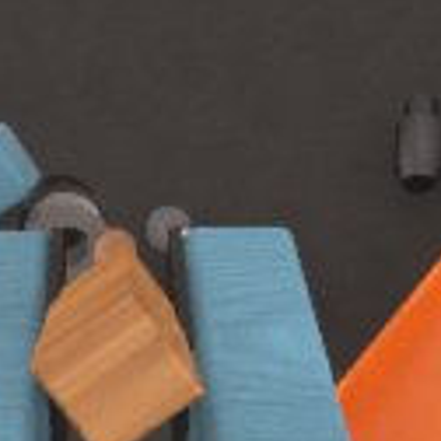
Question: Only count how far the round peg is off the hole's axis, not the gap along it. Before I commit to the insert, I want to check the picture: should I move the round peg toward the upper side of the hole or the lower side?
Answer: Move it toward the lower side in the picture.
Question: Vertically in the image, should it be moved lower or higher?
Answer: Lower
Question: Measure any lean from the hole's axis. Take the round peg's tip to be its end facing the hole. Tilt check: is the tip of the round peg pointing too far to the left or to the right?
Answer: right
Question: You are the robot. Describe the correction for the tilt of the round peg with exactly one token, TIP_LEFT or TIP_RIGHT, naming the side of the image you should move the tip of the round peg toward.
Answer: TIP_LEFT
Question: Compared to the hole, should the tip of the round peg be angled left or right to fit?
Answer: Left.
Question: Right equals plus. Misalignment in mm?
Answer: 7 mm
